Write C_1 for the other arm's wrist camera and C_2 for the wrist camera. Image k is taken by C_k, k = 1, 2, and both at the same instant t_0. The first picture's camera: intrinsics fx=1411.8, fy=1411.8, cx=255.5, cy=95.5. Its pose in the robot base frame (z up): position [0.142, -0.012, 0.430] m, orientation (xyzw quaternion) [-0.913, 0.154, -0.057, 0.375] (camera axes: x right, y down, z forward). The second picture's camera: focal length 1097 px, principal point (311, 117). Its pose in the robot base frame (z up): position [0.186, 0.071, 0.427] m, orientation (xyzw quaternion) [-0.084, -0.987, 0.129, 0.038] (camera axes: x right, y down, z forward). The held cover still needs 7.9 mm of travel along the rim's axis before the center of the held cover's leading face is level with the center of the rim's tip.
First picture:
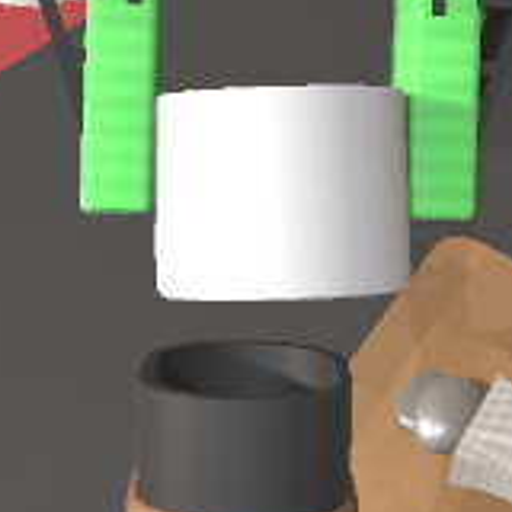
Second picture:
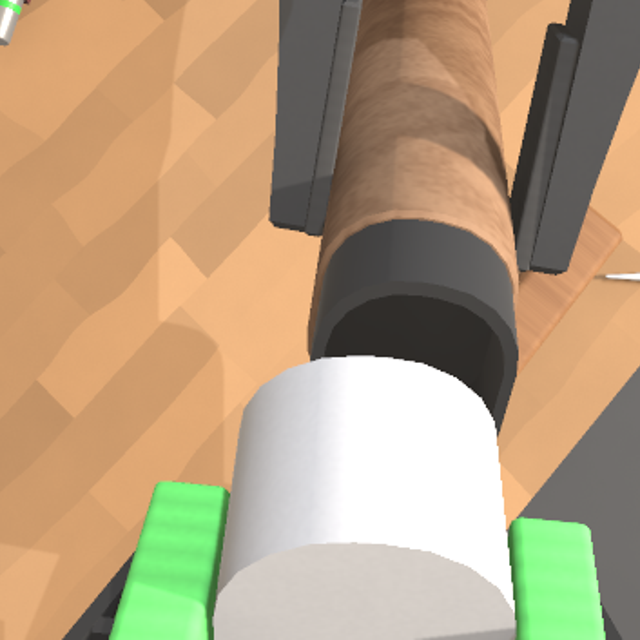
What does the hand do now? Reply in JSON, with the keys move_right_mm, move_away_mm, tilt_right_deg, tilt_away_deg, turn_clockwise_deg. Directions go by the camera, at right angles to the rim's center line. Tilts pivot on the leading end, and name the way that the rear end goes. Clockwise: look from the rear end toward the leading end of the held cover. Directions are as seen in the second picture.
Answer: {"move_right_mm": 4.3, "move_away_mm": -4.4, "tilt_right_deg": -2, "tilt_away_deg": -6, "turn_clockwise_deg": 6}
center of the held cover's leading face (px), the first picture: (280, 289)
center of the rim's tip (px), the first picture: (245, 367)
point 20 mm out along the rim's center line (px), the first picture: (249, 185)
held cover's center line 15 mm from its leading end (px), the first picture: (276, 155)
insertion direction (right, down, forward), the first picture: [-0.02, 1.00, 0.03]
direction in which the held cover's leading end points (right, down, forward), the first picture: [0.03, 1.00, -0.07]
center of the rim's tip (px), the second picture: (408, 388)
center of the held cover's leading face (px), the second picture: (365, 466)
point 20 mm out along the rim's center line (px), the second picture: (404, 528)
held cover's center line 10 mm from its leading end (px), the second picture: (363, 546)
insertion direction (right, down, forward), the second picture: [0.10, -0.47, 0.88]
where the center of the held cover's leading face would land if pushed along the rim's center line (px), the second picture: (368, 414)
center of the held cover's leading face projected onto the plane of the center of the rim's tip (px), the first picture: (278, 358)
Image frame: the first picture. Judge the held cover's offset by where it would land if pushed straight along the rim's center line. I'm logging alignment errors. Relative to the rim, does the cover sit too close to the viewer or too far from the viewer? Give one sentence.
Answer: It sits too far from the viewer.
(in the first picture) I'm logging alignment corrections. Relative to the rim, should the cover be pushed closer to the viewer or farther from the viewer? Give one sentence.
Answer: It should be pushed closer to the viewer.
